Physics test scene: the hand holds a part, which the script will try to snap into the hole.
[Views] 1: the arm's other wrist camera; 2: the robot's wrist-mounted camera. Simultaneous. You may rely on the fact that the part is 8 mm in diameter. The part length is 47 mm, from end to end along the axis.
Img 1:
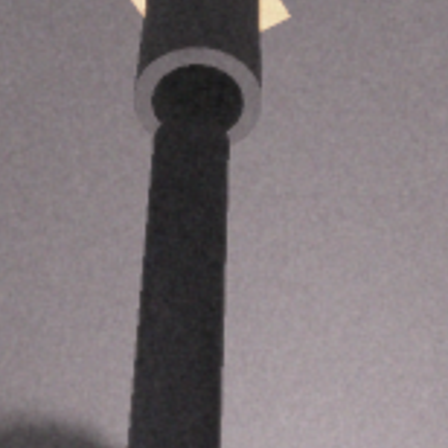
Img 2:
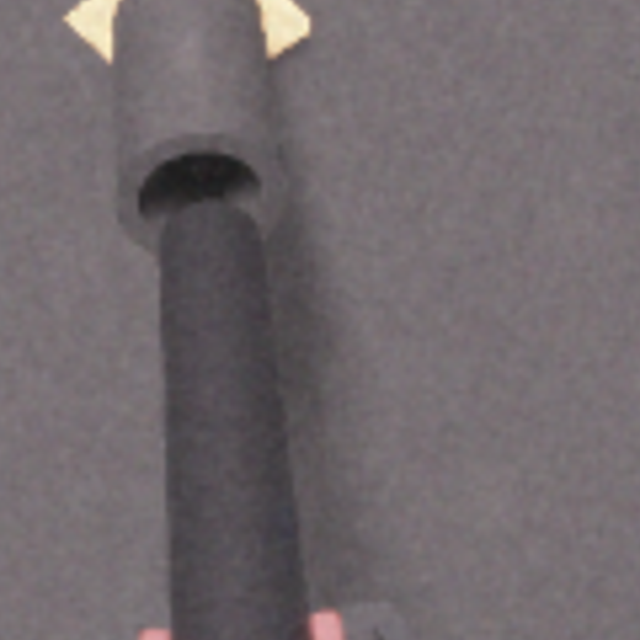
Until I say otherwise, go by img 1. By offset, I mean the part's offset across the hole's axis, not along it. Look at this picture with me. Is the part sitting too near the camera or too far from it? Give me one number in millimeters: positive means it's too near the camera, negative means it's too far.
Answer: -1 mm

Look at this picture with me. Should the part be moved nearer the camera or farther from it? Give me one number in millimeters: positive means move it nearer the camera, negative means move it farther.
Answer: +1 mm

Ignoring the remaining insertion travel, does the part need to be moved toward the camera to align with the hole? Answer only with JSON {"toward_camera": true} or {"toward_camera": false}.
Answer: {"toward_camera": true}

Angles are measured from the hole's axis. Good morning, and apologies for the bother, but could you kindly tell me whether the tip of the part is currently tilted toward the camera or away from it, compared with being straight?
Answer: Toward

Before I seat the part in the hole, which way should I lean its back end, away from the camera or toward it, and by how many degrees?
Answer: Toward the camera, by 10 degrees.

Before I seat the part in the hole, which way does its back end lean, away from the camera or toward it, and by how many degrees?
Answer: Away from the camera, by 10 degrees.
